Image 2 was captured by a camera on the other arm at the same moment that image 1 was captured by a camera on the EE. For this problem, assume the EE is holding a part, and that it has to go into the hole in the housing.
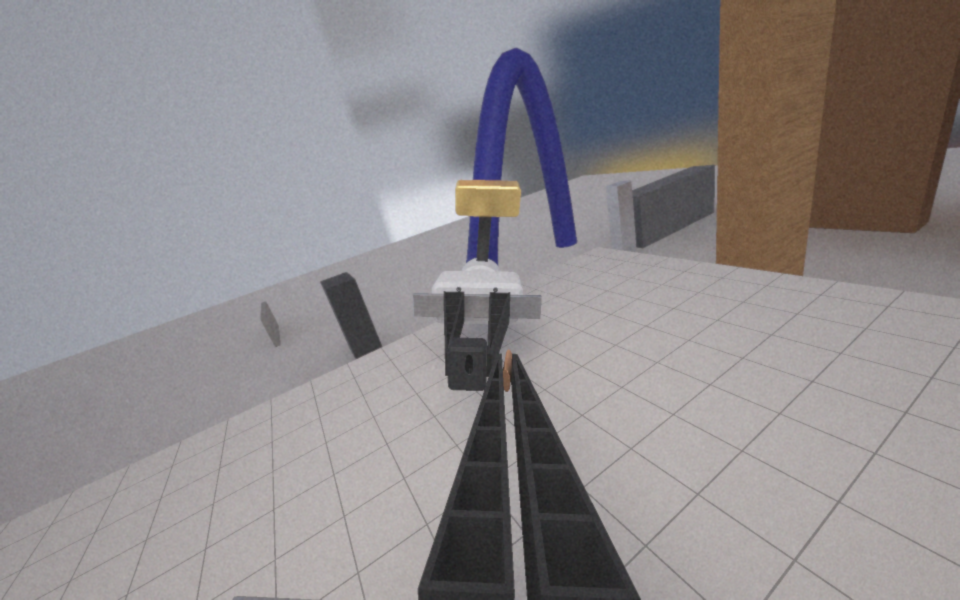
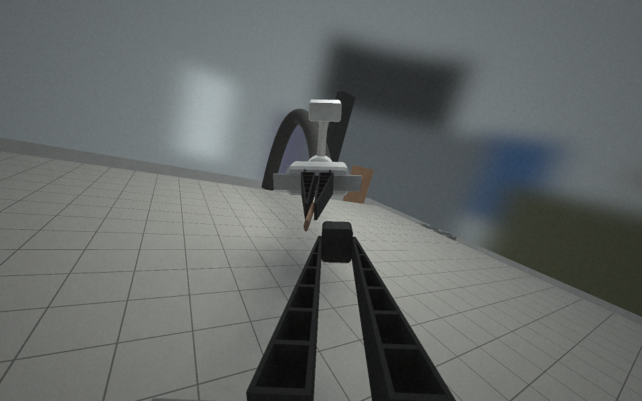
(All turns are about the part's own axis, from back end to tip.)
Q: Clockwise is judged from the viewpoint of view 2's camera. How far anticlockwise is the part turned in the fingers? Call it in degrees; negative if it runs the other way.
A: -6

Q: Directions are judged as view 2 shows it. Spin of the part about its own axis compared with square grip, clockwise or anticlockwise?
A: clockwise

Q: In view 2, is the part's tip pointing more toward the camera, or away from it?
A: toward

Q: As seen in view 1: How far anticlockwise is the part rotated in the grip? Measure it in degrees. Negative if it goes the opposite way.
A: 6
